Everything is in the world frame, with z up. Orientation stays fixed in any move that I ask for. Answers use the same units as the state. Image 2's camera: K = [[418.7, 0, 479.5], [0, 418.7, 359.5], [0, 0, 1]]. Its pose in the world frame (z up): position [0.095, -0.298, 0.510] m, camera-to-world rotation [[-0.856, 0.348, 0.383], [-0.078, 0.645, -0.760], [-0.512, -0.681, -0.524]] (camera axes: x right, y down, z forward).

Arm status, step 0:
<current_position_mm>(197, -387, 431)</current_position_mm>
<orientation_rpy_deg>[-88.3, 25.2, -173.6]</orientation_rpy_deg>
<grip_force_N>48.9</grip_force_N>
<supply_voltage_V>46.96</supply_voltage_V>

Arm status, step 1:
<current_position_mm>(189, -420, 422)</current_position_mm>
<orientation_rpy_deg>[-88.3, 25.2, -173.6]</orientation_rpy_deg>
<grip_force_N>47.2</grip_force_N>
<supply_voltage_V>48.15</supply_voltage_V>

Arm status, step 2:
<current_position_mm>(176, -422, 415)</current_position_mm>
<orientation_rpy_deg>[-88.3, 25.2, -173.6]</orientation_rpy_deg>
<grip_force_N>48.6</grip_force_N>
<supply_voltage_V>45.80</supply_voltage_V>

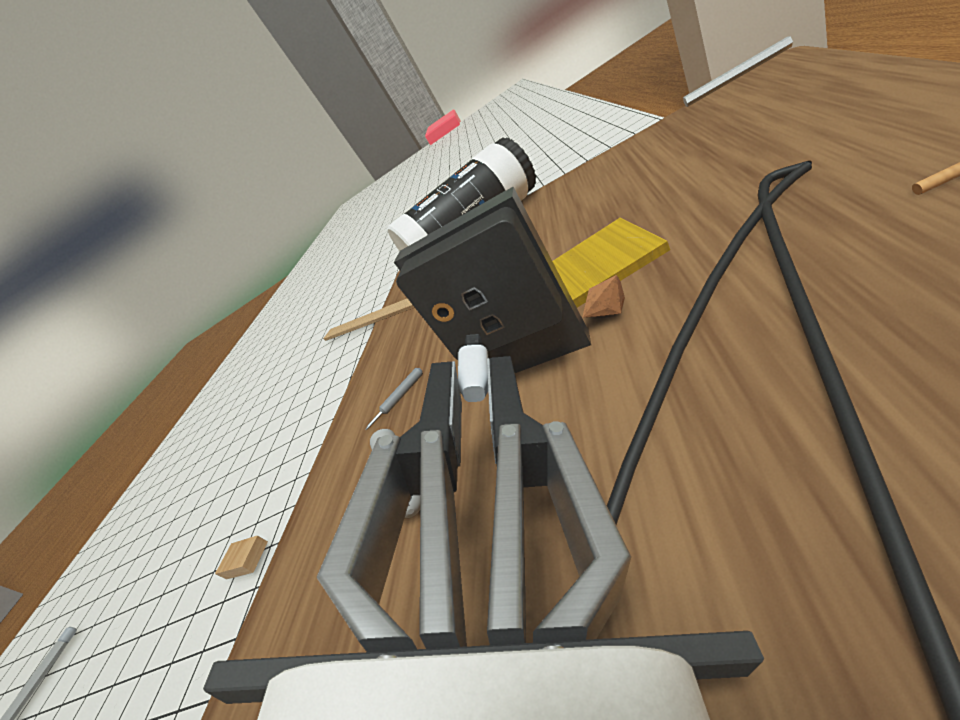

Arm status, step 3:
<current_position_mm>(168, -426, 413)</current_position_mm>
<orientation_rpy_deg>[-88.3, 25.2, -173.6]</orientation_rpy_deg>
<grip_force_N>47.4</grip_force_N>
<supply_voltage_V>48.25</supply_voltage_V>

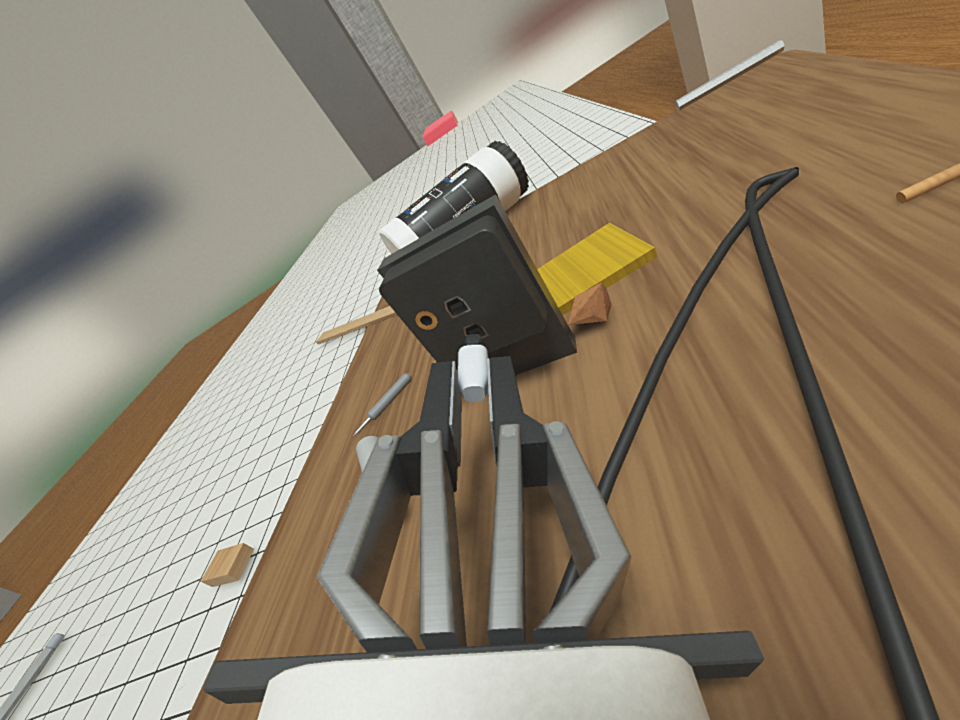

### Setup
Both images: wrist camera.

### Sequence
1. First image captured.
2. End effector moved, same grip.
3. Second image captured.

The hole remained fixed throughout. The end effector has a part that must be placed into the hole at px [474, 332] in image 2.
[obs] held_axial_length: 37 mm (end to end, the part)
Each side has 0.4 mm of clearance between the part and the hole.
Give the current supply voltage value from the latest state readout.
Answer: 48.25 V

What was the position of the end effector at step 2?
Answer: (176, -422, 415)
